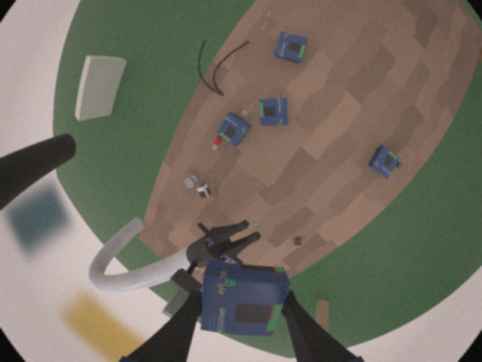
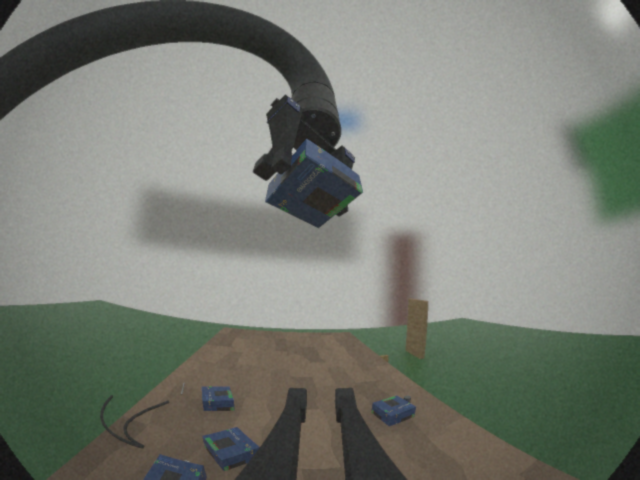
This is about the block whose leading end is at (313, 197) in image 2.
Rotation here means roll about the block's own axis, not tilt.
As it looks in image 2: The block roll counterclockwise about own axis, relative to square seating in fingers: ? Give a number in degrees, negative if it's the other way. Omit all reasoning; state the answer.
8
